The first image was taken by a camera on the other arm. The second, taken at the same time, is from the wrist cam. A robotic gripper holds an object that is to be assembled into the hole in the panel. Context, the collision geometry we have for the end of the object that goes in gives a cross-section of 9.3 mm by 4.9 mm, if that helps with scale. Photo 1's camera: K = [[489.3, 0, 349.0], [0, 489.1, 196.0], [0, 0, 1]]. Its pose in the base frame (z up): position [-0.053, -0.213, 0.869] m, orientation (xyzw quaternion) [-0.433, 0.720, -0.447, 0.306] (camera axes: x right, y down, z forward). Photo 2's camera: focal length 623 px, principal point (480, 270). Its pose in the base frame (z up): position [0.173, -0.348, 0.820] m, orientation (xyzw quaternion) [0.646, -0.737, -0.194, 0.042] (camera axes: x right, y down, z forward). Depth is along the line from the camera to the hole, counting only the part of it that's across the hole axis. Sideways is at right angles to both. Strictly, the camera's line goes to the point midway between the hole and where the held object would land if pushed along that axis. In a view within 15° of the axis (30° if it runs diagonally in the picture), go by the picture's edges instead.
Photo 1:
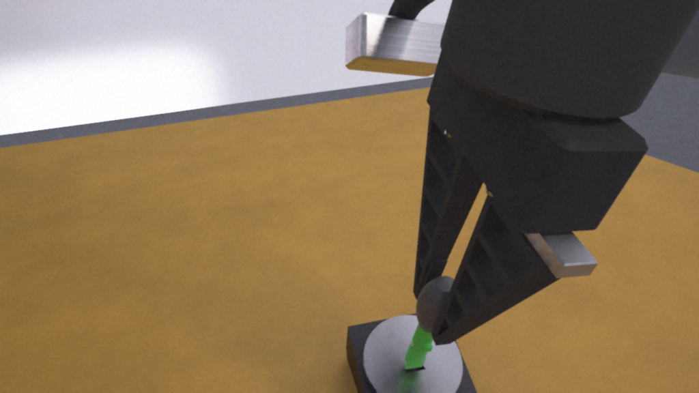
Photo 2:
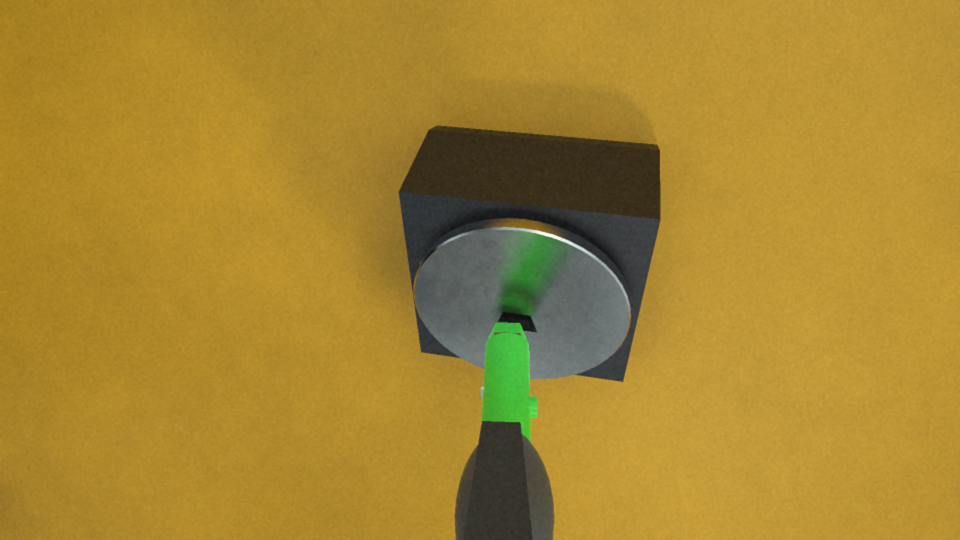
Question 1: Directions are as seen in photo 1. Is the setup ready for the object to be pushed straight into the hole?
Not yet. Tilt the object's back end 3.3° left and 10.4° closer to the camera, pivoting on its tip. Shift the object 1.4 mm right and 1.0 mm farther from the camera. Then guide it straight in.
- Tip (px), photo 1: (411, 364)
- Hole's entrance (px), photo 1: (414, 365)
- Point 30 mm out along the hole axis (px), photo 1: (422, 339)
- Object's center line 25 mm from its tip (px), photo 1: (424, 335)
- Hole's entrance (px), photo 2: (516, 321)
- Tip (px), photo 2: (507, 329)
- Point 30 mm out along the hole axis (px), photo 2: (494, 427)
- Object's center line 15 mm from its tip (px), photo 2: (506, 375)
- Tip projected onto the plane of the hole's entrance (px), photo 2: (509, 321)
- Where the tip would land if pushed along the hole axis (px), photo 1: (411, 366)

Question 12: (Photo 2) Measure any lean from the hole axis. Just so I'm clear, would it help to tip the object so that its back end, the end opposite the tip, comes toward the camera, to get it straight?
No

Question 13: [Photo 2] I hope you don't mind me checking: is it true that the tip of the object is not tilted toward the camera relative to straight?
Yes
